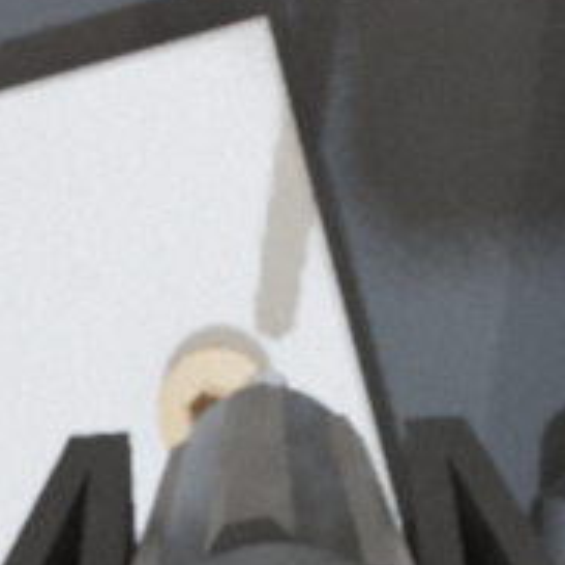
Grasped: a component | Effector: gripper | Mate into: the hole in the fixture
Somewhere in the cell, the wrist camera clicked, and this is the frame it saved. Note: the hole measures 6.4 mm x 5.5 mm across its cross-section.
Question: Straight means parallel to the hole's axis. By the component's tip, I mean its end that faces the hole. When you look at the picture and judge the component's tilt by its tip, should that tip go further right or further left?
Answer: The tip should go further left.

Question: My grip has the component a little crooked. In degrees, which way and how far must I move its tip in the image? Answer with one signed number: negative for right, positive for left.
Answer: 2°

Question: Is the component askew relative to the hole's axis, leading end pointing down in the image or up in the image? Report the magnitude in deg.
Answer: up, 2°

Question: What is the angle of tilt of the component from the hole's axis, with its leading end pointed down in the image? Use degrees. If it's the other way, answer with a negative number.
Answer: -2

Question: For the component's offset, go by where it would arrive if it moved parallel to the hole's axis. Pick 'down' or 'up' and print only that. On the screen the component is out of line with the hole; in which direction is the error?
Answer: up

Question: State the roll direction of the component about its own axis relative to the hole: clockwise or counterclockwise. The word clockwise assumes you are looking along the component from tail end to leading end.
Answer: clockwise

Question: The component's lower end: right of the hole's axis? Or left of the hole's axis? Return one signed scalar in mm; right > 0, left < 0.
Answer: 6

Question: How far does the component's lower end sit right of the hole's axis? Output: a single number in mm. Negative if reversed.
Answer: 6
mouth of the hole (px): (215, 412)
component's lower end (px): (266, 391)
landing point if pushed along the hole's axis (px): (264, 386)
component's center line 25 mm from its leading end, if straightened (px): (274, 409)
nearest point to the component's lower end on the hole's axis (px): (215, 417)
